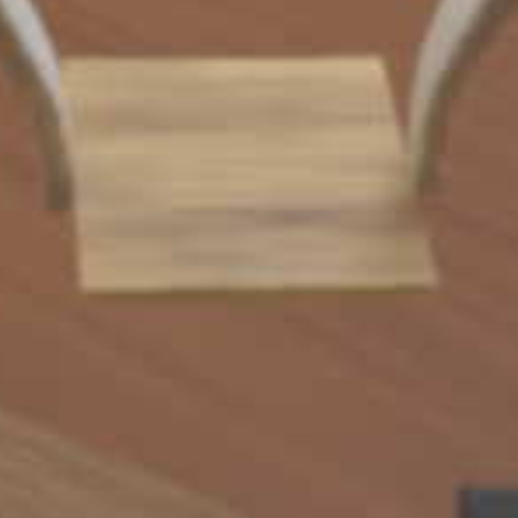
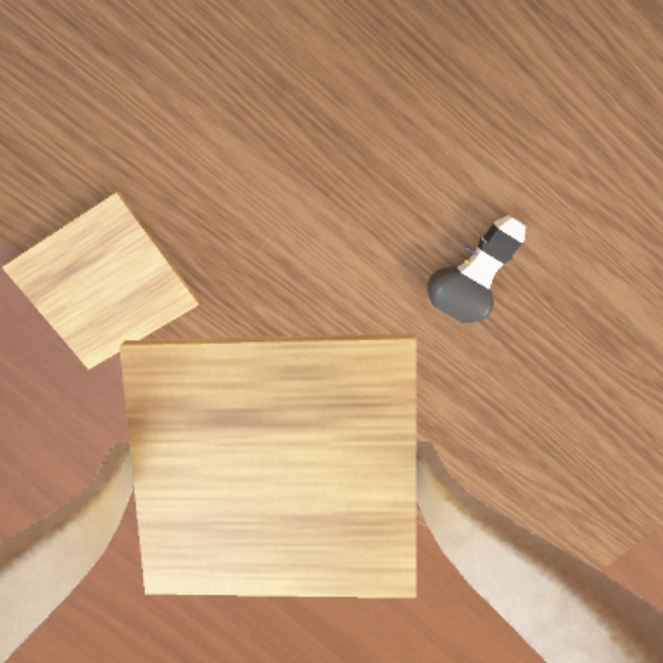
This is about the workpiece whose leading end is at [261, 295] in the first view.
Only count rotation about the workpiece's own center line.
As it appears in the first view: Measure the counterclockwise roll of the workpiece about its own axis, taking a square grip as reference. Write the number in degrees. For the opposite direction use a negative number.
-5
